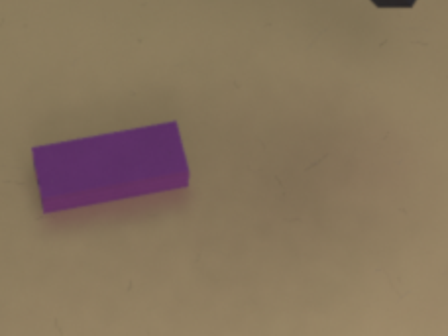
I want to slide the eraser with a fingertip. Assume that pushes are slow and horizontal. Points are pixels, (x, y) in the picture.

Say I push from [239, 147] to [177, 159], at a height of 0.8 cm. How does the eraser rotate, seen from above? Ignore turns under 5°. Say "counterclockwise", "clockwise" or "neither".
neither
